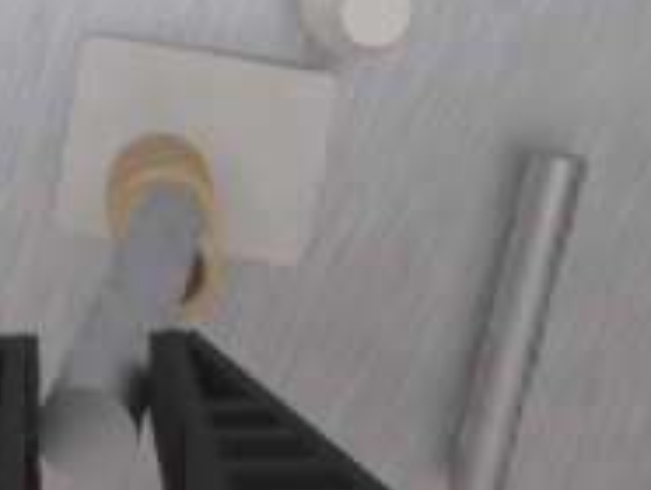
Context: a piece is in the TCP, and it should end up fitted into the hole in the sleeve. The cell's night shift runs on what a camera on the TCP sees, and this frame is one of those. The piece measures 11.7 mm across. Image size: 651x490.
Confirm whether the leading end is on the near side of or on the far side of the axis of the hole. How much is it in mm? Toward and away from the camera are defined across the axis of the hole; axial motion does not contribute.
10.0 mm to the near side
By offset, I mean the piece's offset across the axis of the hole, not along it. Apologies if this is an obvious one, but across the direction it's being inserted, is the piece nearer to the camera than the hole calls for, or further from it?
nearer
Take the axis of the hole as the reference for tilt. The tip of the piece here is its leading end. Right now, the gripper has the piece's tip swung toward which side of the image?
Right
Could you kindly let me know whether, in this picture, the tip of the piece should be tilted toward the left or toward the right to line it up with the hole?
The tip should be tilted toward the left.
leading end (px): [169, 221]
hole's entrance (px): [169, 275]
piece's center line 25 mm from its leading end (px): [149, 271]
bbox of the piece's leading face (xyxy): [134, 187, 204, 254]
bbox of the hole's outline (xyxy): [133, 241, 205, 309]
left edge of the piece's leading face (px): [134, 223]
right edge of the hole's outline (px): [205, 271]
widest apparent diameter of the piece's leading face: 70 px
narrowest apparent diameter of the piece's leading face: 66 px
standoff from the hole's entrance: 1.1 mm
